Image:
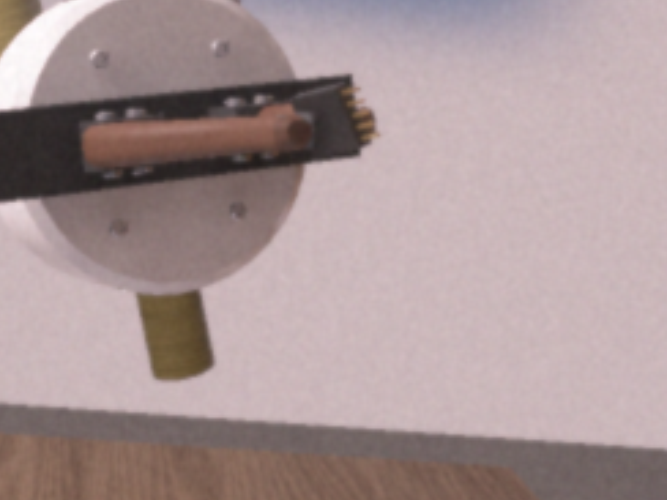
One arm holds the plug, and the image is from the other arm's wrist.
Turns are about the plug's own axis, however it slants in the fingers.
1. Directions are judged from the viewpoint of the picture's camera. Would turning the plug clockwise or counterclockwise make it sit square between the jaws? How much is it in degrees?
clockwise, 18°
